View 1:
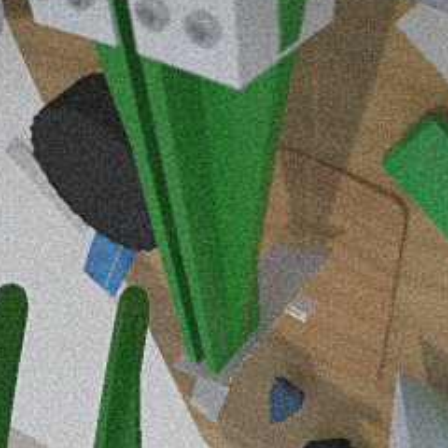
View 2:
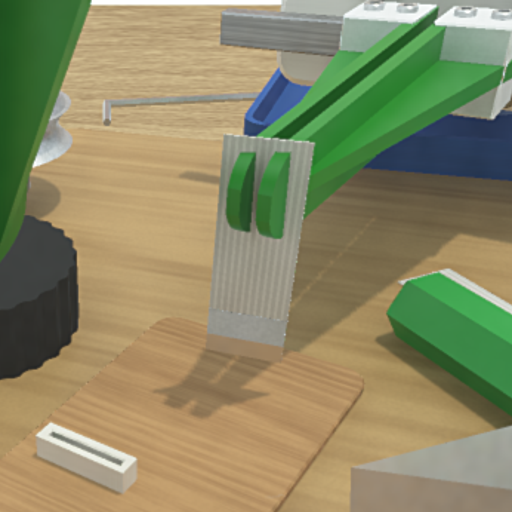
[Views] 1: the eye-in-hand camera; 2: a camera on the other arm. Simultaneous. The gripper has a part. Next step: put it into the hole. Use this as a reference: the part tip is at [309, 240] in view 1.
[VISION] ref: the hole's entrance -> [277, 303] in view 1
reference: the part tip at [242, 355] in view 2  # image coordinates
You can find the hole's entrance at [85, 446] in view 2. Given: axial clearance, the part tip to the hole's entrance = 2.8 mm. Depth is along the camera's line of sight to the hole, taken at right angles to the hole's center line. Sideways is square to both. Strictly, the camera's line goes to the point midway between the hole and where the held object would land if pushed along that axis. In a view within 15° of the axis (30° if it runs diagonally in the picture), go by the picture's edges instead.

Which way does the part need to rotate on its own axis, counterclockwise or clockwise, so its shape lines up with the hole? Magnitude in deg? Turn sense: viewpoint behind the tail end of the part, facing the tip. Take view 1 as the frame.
clockwise, 14°
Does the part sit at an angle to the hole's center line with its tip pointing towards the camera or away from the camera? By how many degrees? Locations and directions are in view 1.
0°
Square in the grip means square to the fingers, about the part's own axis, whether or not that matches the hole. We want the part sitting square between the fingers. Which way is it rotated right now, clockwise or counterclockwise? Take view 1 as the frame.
Right now it's rotated counterclockwise, by 14°.
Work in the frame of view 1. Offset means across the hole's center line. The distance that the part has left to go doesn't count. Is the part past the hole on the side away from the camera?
No
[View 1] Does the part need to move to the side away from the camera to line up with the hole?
Yes
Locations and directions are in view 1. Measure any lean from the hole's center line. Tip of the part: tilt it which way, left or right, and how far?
2° to the right
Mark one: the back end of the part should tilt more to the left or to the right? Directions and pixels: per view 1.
left
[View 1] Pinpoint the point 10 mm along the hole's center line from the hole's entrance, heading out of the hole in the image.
[257, 325]
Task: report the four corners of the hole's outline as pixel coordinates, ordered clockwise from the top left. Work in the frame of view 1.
[255, 289], [300, 314], [300, 316], [256, 292]
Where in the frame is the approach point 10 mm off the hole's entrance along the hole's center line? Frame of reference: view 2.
[83, 403]
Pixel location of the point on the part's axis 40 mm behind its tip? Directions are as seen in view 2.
[264, 170]
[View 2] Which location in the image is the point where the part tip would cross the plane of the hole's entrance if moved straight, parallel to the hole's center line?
[241, 366]
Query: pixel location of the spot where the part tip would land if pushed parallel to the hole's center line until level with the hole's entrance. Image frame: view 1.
[315, 233]
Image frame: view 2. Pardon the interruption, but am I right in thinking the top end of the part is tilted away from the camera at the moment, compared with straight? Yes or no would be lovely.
No
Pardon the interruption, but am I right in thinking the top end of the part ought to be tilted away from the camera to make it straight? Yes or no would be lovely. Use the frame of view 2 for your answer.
Yes
